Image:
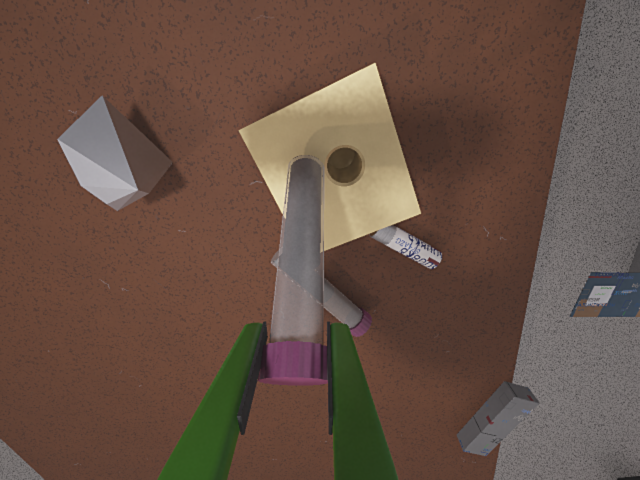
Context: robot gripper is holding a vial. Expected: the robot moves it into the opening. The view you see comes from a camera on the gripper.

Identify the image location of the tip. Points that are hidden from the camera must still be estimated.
(306, 168)
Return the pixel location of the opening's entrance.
(344, 166)
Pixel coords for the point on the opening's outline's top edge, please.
(345, 147)
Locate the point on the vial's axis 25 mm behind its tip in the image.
(304, 200)
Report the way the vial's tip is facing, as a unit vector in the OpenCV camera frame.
[0.01, -0.84, 0.54]
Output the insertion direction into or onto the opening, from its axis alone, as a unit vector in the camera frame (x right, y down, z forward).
[0.00, -0.43, 0.90]
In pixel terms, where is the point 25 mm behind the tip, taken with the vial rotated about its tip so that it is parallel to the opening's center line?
(303, 177)
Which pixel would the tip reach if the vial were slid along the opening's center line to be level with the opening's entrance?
(307, 163)
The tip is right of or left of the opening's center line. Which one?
left
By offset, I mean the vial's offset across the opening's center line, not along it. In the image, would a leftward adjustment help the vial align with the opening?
No
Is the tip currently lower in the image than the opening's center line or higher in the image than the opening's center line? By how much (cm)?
0.2 cm higher
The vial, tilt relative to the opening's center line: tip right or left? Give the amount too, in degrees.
0 degrees
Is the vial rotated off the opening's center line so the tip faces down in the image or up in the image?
up
